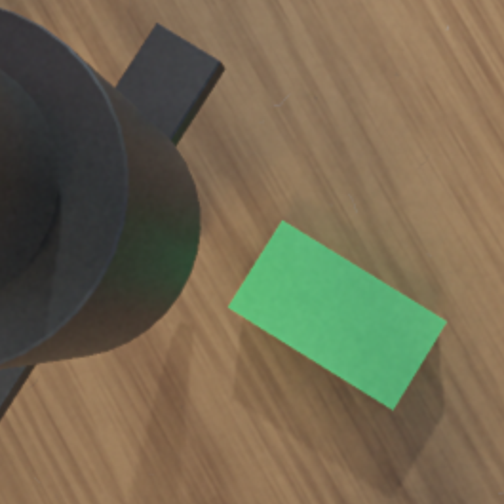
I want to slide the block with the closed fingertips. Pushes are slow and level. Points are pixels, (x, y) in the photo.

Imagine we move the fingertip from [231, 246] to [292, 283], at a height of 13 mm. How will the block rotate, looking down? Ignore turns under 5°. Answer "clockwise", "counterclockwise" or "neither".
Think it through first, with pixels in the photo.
In the photo, it goes mostly right.
The center of mass is at [339, 314].
The push's line passes through the center of mass.
Pushing right, through the center of mass, slides it with almost no turn.
Answer: neither
